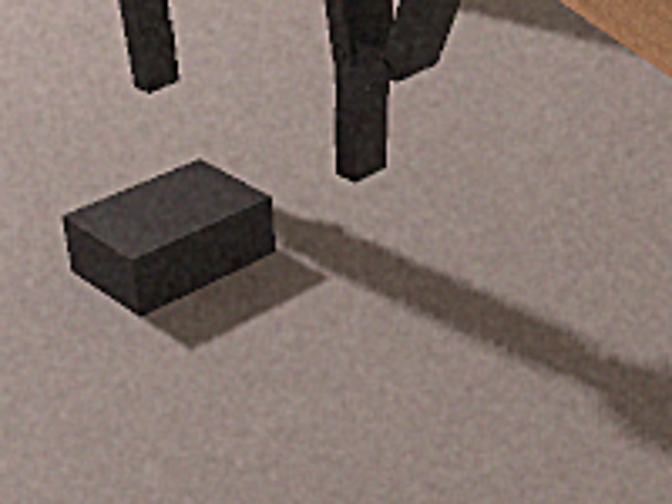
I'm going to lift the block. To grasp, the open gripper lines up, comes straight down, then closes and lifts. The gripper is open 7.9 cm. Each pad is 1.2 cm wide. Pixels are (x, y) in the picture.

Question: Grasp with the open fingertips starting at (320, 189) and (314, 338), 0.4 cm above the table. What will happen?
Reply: The fingers miss it, and close on air.
